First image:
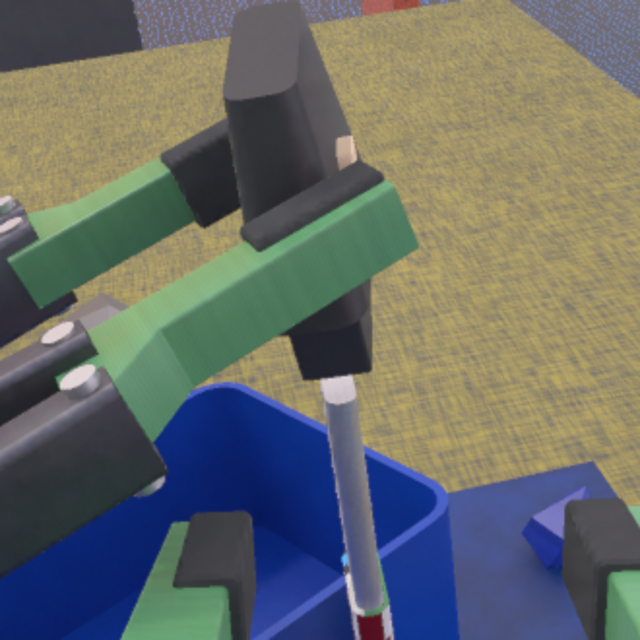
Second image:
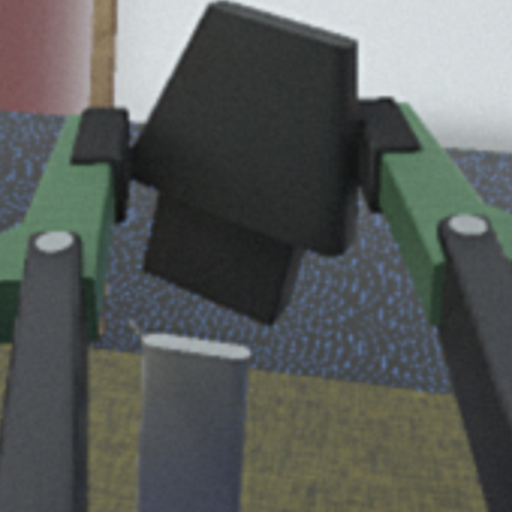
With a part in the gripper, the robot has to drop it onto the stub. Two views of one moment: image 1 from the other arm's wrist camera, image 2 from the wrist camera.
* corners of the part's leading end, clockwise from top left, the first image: (307, 281), (371, 271), (373, 373), (302, 383)

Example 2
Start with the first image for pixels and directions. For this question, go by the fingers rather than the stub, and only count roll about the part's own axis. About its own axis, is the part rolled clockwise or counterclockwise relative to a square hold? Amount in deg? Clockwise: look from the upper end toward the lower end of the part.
clockwise, 26 degrees
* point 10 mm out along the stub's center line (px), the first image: (328, 324)
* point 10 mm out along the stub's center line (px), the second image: (199, 292)
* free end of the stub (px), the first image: (335, 374)

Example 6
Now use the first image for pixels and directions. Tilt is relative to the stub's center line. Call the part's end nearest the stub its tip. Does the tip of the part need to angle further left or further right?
Further left
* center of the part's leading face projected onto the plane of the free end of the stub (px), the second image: (212, 344)

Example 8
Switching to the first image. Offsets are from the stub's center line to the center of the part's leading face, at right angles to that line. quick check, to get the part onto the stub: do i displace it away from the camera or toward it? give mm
away from the camera, 3 mm
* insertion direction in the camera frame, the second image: [-0.05, 0.99, 0.11]

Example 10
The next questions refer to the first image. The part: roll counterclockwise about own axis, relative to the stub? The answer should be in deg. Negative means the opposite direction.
-9

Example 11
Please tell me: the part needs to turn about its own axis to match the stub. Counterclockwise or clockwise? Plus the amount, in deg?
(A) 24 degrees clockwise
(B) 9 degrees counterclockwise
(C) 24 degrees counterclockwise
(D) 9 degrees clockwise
B
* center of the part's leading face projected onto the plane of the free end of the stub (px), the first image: (346, 380)
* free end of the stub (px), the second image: (196, 345)

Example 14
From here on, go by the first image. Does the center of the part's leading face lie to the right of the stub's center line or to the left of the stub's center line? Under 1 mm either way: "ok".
right

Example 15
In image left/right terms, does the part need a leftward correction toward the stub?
Yes
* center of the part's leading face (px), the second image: (215, 286)

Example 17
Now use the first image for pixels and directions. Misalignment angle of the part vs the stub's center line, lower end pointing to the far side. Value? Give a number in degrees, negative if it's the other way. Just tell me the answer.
+12
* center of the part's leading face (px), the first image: (338, 325)

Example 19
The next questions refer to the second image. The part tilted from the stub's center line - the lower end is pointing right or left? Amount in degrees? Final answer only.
left, 10 degrees
